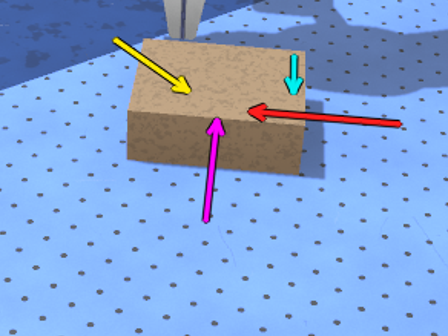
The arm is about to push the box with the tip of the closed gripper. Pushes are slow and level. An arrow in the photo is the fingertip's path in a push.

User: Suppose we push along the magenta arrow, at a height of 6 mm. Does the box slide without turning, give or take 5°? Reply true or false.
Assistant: true
